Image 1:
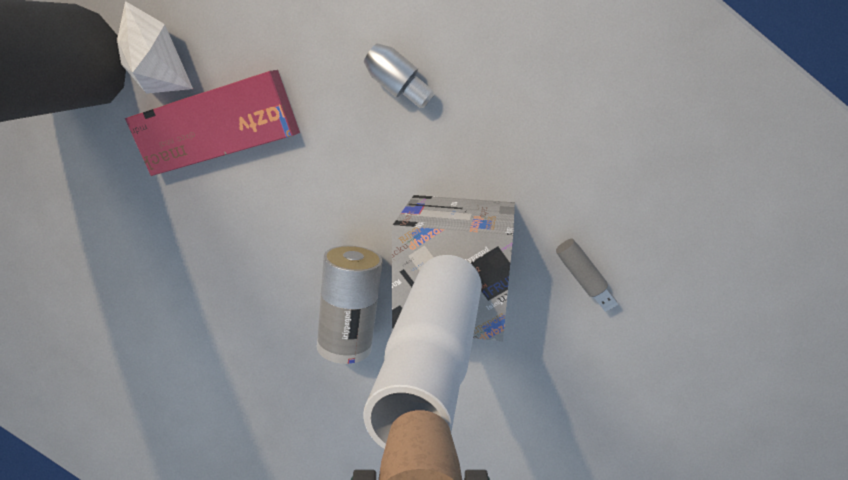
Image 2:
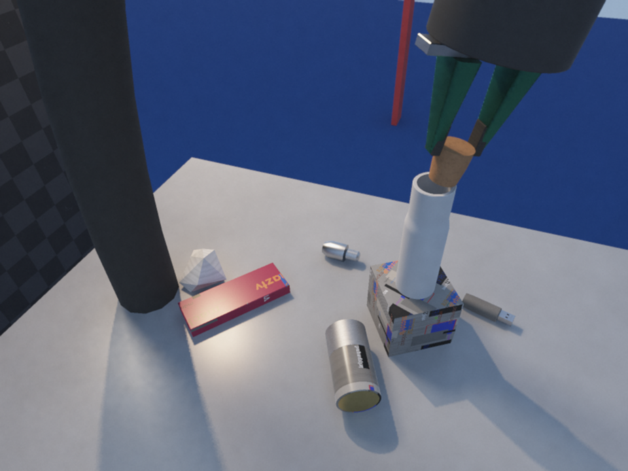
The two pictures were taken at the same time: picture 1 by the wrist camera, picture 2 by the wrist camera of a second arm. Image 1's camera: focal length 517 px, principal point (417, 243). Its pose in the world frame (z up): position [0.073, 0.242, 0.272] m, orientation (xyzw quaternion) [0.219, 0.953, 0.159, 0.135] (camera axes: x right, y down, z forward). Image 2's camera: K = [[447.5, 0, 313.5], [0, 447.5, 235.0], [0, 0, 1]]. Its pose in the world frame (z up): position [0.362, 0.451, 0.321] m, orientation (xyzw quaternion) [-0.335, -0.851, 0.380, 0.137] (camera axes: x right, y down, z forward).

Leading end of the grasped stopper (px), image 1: (420, 435)
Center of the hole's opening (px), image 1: (406, 423)
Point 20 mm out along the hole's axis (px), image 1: (391, 473)
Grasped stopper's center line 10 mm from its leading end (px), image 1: (420, 460)
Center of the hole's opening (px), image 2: (434, 183)
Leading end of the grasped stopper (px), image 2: (442, 179)
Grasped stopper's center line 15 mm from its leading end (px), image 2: (451, 158)
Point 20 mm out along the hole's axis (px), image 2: (439, 157)
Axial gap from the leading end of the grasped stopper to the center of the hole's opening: 3.3 mm
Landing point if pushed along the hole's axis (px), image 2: (441, 183)
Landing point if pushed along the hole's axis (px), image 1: (422, 427)
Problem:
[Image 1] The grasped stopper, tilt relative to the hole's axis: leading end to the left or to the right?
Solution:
Left
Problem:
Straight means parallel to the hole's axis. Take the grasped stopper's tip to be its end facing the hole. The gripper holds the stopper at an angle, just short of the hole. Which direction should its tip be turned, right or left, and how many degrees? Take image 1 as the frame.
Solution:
Right, 10.6 degrees
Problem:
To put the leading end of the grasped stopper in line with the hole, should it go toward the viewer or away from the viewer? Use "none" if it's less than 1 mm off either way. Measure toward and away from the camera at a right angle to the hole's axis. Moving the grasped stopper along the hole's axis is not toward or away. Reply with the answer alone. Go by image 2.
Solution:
Toward
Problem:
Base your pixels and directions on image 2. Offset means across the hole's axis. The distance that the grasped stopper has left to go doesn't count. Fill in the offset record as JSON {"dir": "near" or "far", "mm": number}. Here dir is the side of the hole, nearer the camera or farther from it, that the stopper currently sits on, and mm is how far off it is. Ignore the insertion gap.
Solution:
{"dir": "far", "mm": 1.9}
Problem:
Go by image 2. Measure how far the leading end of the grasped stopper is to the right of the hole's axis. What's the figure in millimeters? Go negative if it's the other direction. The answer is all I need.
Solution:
+4.5
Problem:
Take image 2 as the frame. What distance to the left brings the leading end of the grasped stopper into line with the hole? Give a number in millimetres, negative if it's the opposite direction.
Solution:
+4.5
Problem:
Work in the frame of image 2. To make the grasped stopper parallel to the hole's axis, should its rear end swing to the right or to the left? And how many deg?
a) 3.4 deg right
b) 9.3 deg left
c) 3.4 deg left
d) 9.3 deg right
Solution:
b
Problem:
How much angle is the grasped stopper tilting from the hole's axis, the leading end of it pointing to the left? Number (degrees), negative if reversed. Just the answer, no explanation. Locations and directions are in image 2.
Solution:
+9.3
